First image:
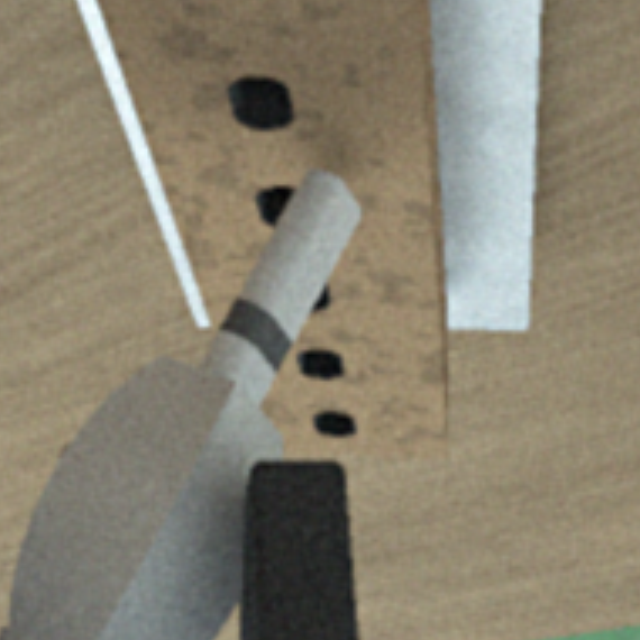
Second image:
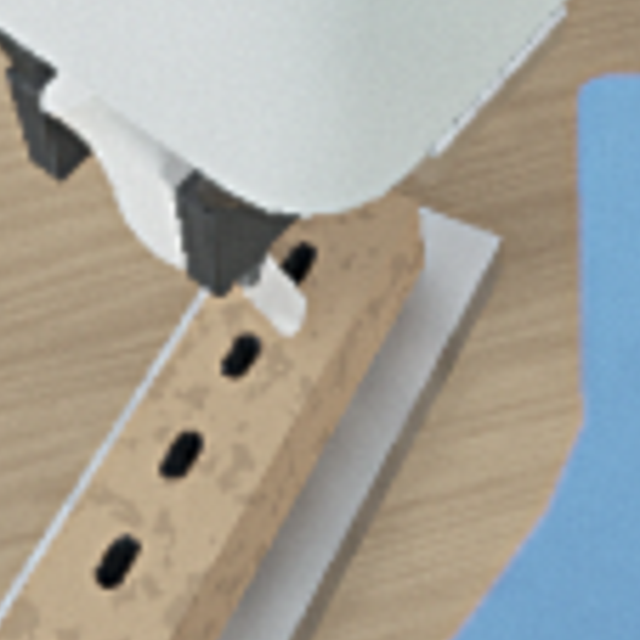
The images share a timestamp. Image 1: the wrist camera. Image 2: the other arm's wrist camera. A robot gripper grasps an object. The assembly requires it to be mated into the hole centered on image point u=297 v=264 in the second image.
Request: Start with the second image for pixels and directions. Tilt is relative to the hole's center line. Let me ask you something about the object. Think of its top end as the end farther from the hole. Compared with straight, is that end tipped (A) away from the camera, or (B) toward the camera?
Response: A

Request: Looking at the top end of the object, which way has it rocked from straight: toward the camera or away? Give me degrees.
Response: Away from the camera, 16°

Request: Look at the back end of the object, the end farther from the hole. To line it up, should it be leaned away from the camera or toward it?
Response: Toward it

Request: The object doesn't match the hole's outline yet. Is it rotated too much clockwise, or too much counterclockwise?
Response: It's rotated too much counterclockwise.

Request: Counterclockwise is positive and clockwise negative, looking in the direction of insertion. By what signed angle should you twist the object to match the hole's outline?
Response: -17°

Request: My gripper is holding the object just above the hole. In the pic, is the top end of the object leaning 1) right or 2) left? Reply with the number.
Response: 2

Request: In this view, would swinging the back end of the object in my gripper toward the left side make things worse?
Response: Yes

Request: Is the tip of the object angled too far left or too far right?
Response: Too far right

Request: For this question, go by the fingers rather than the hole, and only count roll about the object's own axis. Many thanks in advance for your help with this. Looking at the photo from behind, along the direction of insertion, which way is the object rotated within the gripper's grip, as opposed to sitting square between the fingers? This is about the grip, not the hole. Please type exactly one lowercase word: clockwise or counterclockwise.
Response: counterclockwise

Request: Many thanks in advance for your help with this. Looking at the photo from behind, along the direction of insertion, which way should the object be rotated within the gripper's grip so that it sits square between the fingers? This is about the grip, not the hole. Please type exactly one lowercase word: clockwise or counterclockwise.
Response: clockwise

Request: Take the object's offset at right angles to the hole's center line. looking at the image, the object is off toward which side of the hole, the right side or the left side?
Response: the left side

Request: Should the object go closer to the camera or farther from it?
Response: Farther

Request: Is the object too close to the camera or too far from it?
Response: Too close

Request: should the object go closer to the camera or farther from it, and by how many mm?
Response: farther from the camera, 9.5 mm
